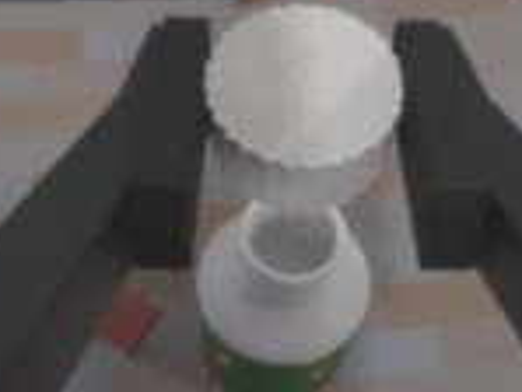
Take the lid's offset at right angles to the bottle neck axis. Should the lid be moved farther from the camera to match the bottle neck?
Yes

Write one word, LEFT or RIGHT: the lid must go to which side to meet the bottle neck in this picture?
RIGHT

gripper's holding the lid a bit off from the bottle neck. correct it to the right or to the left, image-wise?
to the right

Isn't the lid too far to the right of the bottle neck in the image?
No
